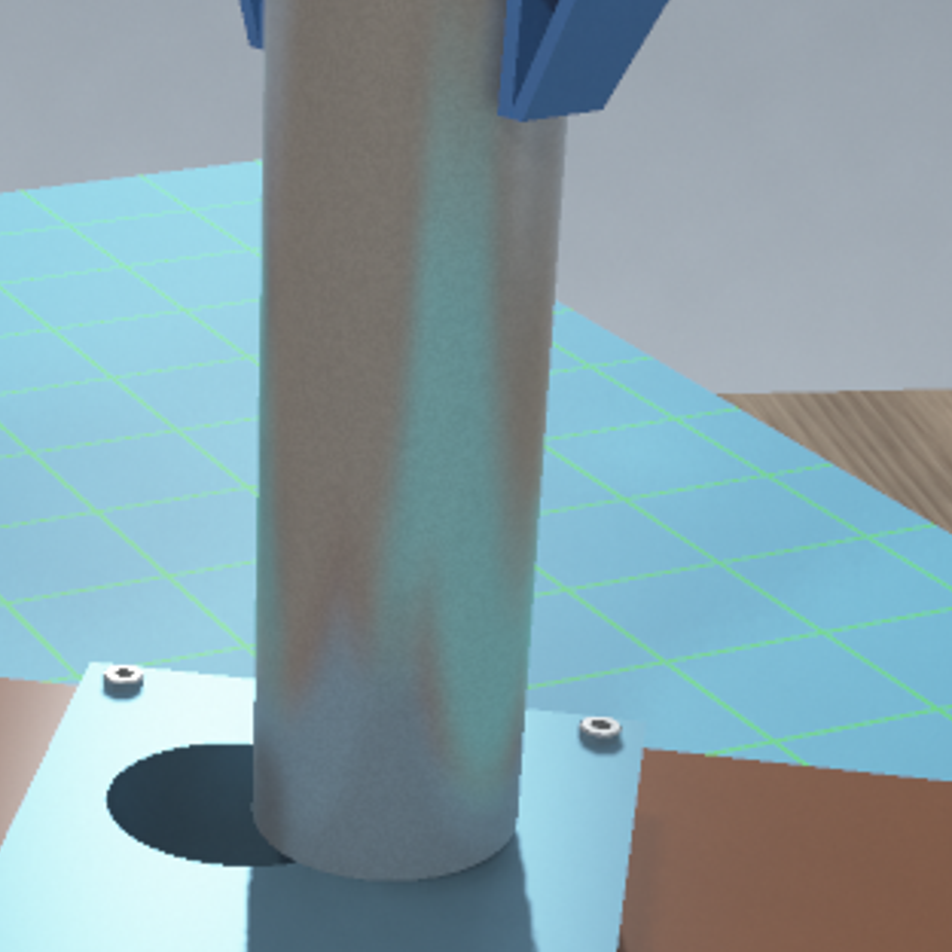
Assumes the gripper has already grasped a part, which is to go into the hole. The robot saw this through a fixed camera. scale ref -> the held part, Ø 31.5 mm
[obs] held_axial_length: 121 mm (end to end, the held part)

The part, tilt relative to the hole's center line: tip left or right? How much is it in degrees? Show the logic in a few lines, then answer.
Tip at [384, 810]
50 mm back along its center line: [400, 425]
If it were straight, that would be at [418, 416]
The difference has a component of 17.7 px left
At about 9.1 px/mm, that's 17.7 / 9.1 = 1.9 mm
Its back end leans asin(1.9 / 50) = 2° that way, so its tip points right
=> right, 2 deg
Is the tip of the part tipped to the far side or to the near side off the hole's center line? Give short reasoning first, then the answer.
Tip at [384, 810]
50 mm back along its center line: [400, 425]
If it were straight, that would be at [418, 416]
The difference has a component of 9.1 px to the near side
At about 3.3 px/mm, that's 9.1 / 3.3 = 2.8 mm
Its back end leans asin(2.8 / 50) = 3° that way, so its tip points to the far side
=> far side
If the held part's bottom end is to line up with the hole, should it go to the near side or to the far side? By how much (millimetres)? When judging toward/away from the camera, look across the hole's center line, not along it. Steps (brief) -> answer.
Tip at [384, 810], hole at [236, 802]
Gap along the axis ≈ 1.2 mm
Pushed straight in, it lands at [383, 819]
Its miss has a component of 6.9 px to the near side
Scale that way ≈ 3.92 px/mm
Offset = 6.9 / 3.92 = 1.8 mm
=> far side, 1.8 mm
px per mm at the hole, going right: 8.3
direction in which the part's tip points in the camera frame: [0.06, 0.83, 0.56]
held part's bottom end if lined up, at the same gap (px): [237, 793]
